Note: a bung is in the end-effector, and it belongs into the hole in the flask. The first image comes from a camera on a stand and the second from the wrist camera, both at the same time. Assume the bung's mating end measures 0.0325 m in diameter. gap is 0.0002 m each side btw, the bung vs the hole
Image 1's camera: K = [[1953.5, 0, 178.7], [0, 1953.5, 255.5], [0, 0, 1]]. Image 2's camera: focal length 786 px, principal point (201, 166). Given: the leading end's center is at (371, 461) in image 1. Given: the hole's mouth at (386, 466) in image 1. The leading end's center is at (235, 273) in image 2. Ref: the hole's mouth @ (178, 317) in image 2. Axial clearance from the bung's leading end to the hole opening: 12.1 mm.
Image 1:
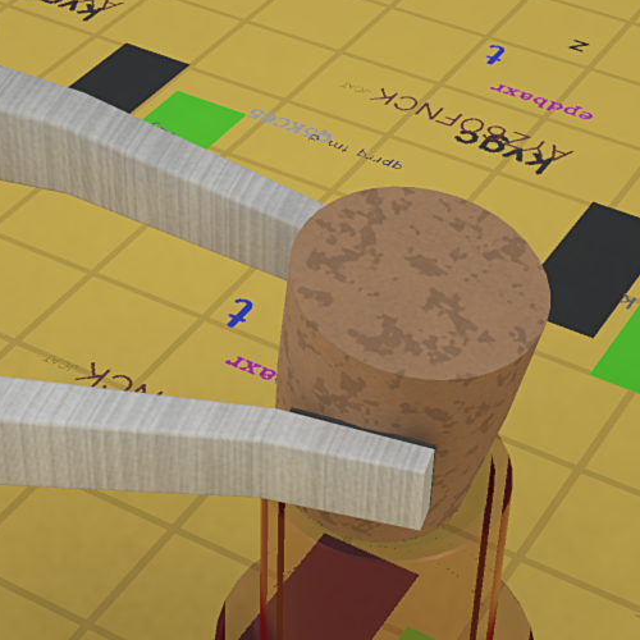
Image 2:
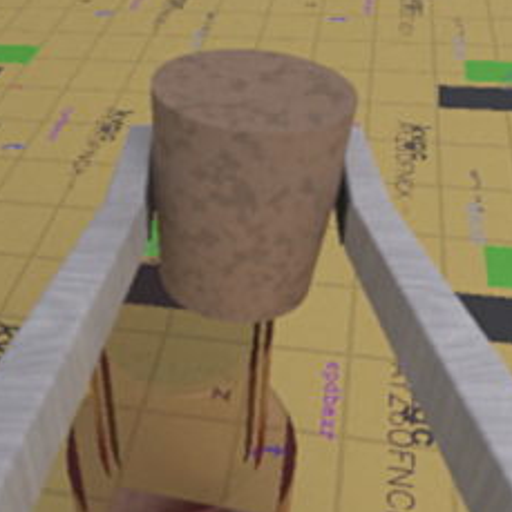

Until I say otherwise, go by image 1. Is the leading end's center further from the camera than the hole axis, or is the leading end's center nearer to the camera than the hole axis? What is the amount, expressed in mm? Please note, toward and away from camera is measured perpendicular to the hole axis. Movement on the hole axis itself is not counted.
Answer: Nearer, 11 mm

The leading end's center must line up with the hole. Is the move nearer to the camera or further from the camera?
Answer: Further

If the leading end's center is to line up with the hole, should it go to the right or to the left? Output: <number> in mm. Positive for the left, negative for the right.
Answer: -2

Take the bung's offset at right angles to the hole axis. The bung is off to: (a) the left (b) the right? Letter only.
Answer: a

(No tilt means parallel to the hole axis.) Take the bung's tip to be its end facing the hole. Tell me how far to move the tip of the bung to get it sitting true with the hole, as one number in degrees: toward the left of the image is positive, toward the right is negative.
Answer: -7°

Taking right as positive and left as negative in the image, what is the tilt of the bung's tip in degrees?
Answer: -7°

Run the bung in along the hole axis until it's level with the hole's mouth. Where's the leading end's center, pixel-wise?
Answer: (367, 518)

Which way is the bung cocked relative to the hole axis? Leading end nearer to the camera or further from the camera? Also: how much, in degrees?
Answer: Further, 5°

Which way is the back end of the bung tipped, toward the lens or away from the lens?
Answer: Toward the lens

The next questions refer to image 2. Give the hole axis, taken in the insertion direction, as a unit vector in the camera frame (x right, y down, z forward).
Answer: [0.00, 0.79, 0.61]

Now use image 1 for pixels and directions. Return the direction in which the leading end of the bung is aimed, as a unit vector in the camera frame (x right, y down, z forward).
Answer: [-0.09, 0.69, 0.72]

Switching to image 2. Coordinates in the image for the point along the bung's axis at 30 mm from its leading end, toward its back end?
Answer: (249, 133)

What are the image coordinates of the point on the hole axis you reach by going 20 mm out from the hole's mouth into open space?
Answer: (176, 244)

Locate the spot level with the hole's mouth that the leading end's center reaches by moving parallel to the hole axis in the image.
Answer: (233, 316)

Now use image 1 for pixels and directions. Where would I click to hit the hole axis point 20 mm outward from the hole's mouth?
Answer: (393, 371)

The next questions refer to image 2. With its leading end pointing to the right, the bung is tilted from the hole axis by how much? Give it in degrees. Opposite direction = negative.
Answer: -3
